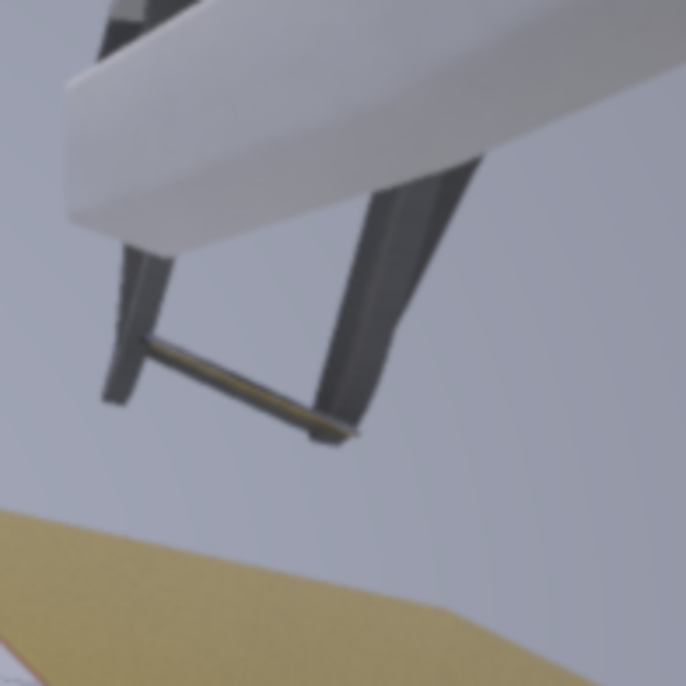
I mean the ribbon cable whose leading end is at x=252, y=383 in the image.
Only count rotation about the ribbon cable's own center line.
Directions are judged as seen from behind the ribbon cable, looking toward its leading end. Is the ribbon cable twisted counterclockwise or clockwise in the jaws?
counterclockwise
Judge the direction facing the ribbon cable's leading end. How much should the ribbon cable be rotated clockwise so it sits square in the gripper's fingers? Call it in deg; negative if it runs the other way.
-15
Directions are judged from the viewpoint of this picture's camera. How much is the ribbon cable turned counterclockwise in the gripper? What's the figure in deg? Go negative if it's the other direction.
-15
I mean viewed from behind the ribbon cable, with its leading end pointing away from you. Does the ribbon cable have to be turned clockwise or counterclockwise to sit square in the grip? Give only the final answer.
clockwise
